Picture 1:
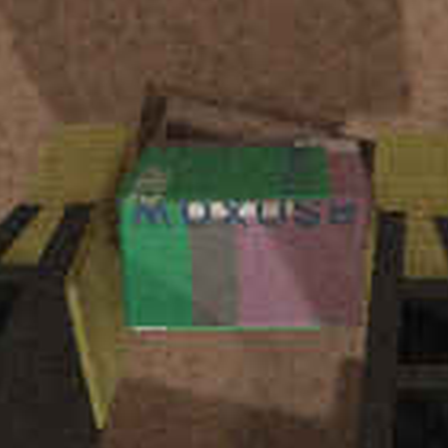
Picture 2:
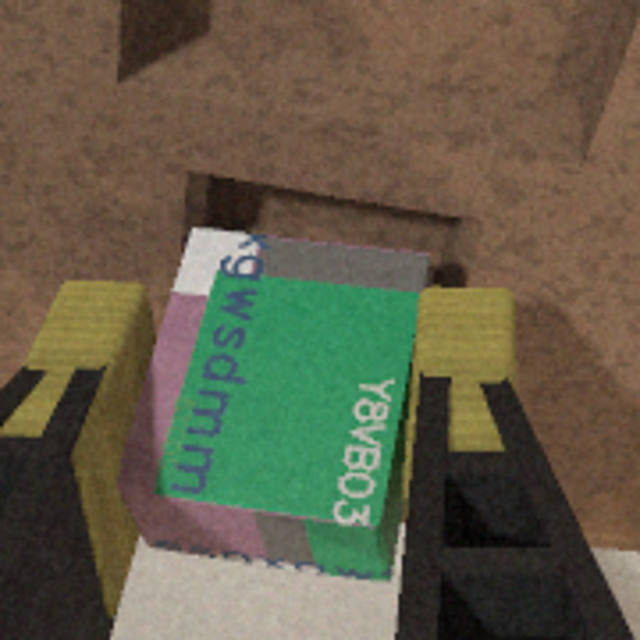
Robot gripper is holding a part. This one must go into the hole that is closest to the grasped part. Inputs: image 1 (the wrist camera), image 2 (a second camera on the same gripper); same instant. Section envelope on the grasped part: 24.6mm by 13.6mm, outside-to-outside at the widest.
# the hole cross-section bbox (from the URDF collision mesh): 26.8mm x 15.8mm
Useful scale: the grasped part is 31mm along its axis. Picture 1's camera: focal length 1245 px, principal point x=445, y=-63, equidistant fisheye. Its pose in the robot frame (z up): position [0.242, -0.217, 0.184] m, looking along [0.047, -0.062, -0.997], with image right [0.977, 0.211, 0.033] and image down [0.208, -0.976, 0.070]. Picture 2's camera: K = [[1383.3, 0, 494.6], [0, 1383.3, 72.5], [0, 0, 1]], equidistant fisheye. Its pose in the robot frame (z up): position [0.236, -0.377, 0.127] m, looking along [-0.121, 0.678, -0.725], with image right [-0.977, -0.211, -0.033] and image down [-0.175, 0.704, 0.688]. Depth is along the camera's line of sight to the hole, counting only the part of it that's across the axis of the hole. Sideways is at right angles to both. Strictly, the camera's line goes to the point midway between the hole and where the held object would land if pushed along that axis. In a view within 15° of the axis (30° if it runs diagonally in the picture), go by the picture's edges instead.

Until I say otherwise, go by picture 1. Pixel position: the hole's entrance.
x=254, y=182
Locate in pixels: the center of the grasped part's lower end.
x=255, y=194
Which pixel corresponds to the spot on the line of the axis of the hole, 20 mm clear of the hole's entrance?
x=233, y=231
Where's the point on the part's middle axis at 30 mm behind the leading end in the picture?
x=245, y=263
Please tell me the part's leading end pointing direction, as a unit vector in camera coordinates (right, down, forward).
[-0.12, -0.02, 0.99]
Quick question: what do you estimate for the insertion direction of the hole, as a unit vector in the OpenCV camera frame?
[-0.03, -0.07, 1.00]
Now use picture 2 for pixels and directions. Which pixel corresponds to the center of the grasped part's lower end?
x=317, y=275
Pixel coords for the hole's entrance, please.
x=325, y=256
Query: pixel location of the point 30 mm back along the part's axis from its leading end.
x=255, y=533
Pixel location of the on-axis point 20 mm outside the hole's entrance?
x=302, y=414
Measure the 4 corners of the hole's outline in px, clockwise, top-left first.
x=205, y=186, x=462, y=231, x=435, y=318, x=197, y=278
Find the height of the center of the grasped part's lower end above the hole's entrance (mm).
3 mm
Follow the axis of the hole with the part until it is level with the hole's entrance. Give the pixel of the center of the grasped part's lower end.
x=320, y=252
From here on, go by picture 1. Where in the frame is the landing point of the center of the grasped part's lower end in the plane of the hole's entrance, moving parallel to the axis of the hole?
x=258, y=187
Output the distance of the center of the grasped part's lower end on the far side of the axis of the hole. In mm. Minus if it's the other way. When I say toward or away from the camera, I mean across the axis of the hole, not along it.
0
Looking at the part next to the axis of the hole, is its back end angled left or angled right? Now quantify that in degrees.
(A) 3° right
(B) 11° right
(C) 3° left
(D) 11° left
A
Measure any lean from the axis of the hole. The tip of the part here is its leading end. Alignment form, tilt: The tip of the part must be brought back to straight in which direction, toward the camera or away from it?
The tip must be brought back 4° toward the camera.
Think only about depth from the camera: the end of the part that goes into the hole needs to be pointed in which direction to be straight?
Toward the camera
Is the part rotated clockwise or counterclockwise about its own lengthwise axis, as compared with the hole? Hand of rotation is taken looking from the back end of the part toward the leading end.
Counterclockwise
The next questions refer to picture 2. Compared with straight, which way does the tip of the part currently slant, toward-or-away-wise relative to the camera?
Toward the camera
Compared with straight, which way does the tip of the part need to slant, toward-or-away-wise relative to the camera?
Away from the camera
